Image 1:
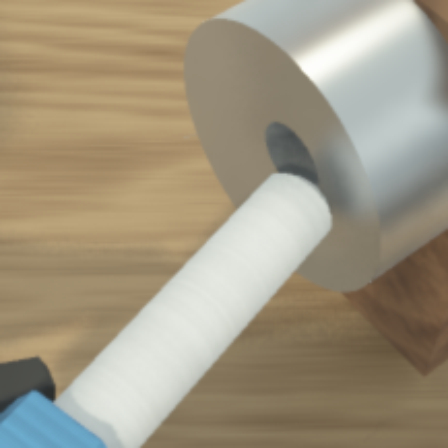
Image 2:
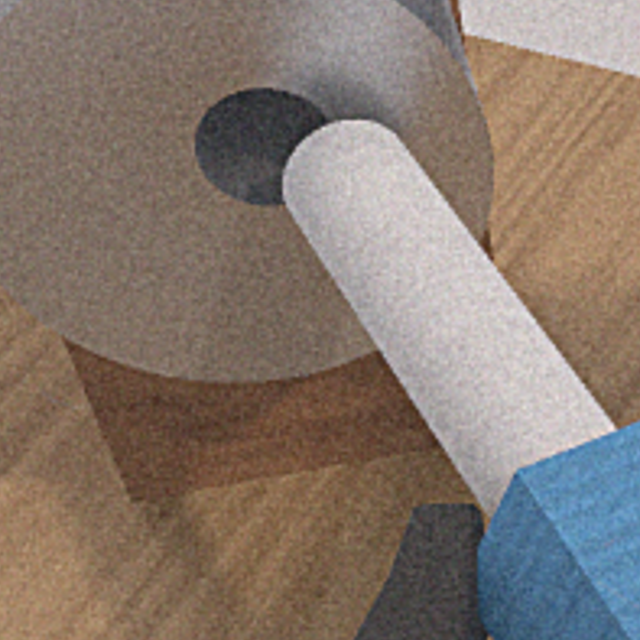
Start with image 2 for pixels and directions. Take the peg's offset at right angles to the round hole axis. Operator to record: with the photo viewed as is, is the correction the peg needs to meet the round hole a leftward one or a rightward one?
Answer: Leftward
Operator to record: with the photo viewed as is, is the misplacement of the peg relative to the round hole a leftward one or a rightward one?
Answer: Rightward
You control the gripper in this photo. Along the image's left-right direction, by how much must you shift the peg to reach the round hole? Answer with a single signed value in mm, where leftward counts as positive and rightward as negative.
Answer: +7.1 mm
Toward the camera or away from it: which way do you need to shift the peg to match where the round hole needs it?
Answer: Toward
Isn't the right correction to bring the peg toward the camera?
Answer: Yes
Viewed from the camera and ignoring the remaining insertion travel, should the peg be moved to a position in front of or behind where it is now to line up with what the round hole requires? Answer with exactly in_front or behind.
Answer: in_front
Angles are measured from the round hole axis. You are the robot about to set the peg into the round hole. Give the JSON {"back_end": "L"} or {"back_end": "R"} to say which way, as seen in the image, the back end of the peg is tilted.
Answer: {"back_end": "R"}
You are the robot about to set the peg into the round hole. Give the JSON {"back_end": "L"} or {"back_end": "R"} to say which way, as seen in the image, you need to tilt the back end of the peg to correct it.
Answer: {"back_end": "L"}
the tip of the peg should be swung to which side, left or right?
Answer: right
